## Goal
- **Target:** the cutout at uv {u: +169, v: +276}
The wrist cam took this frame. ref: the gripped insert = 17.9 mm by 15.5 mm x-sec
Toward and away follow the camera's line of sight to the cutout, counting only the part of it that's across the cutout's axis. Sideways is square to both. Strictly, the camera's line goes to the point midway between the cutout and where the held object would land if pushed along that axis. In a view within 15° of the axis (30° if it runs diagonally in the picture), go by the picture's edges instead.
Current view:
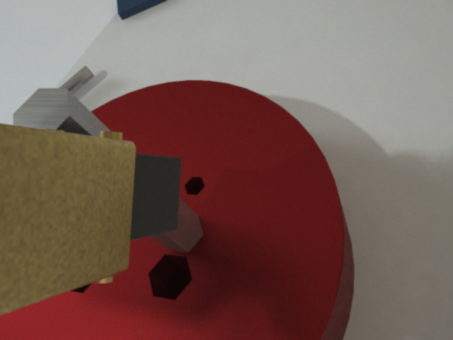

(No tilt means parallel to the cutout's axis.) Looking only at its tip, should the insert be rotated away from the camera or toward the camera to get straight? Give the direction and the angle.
Toward the camera, 2°

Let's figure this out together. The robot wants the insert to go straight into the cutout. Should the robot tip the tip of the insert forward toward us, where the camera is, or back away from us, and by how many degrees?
Forward toward us, 2 degrees.

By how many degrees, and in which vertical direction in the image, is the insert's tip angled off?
2° up

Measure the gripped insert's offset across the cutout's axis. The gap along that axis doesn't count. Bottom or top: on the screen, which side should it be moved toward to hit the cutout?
bottom

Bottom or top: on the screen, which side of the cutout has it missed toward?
top
